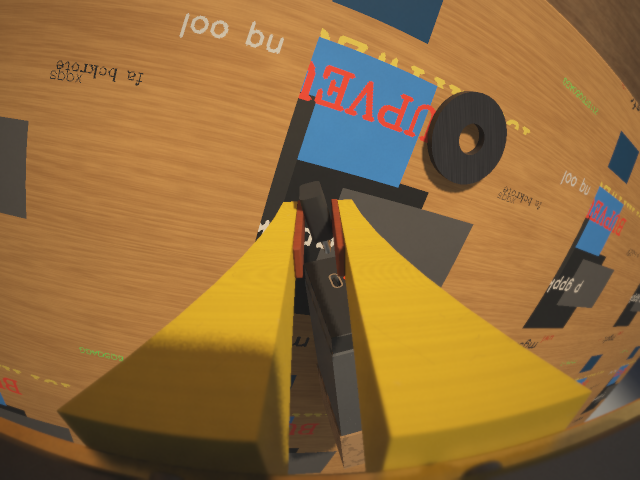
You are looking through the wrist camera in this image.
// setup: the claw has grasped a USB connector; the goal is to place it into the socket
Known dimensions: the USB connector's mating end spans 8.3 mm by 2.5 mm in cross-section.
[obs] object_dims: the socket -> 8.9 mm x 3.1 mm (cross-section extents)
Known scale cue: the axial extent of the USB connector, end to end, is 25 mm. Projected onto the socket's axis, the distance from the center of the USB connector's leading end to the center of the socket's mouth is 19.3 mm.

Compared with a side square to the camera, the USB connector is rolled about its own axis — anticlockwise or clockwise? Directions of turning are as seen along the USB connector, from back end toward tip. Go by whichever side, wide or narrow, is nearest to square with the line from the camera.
Clockwise
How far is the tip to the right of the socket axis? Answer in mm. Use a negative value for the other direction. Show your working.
Tip at (327, 247), socket at (335, 280)
Gap along the axis ≈ 19.3 mm
Pushed straight in, it lands at (331, 287)
Its miss has a component of 4.7 px to the left
Scale that way ≈ 2.44 px/mm
Offset = 4.7 / 2.44 = 1.9 mm
Answer: -1.9
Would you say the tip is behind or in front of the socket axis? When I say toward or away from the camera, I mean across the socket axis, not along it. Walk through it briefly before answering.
Tip at (327, 247), socket at (335, 280)
Gap along the axis ≈ 19.3 mm
Pushed straight in, it lands at (331, 287)
Its miss has a component of 6.6 px toward the viewer
Scale that way ≈ 1.47 px/mm
Offset = 6.6 / 1.47 = 4.5 mm
Answer: In front
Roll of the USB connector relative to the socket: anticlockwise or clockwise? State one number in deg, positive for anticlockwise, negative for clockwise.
-12
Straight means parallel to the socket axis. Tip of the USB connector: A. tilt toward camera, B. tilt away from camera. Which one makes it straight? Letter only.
A
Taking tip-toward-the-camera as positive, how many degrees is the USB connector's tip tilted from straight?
-6 degrees
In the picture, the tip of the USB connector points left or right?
right
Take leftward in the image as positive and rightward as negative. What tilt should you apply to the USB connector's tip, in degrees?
9°
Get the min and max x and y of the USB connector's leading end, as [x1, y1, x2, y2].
[324, 240, 331, 254]
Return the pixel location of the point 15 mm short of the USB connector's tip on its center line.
(317, 214)
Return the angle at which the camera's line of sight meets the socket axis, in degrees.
53°
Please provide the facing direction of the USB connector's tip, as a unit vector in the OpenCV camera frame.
[0.25, 0.79, 0.56]
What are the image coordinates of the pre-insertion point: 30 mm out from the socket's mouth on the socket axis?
(329, 215)
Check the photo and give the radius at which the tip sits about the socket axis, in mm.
4.9 mm
